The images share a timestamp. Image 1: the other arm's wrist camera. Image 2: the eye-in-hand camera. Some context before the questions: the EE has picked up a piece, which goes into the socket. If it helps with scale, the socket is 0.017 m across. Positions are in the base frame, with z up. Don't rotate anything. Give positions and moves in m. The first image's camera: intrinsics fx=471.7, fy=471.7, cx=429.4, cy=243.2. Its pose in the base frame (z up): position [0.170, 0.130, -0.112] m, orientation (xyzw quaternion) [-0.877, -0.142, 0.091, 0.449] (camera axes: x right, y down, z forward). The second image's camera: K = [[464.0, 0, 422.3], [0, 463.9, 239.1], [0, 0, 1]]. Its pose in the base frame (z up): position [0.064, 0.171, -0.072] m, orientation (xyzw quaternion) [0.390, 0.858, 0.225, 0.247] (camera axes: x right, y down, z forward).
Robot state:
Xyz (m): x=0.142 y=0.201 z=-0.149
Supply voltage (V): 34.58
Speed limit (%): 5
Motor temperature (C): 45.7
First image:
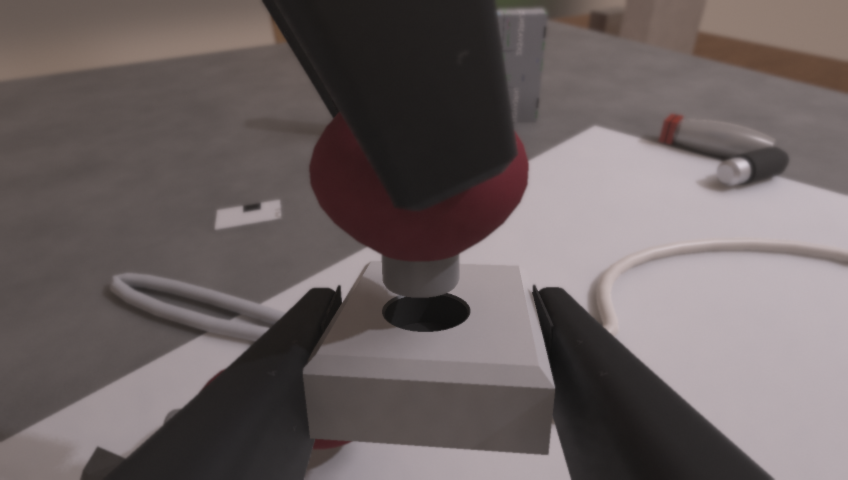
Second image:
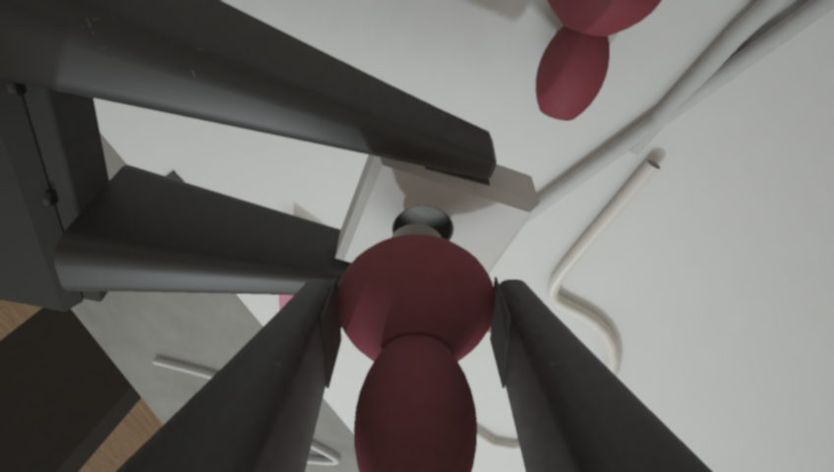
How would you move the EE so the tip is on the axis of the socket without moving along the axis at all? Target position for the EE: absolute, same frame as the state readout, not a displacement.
x=0.142 y=0.203 z=-0.150
